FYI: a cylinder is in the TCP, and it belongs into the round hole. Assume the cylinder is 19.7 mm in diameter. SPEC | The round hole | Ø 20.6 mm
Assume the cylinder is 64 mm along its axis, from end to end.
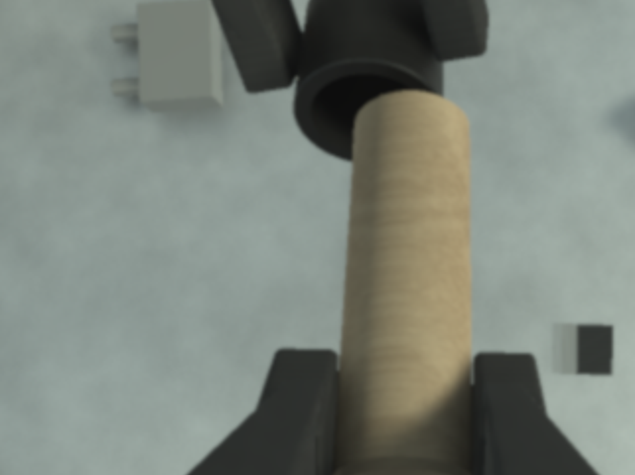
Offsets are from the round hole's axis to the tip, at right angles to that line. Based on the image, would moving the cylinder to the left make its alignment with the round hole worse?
No
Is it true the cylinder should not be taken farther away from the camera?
No
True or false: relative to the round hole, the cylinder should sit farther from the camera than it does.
True
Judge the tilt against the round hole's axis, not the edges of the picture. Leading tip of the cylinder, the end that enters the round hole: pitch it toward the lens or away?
Away
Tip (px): (412, 122)
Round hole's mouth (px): (368, 116)
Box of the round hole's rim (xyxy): [310, 74, 425, 154]
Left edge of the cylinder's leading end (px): (362, 119)
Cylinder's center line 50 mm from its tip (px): (404, 394)
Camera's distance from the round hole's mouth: 18.5 cm
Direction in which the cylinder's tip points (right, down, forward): [-0.01, -0.86, 0.52]
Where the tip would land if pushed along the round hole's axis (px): (413, 98)
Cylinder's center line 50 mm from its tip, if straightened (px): (402, 376)
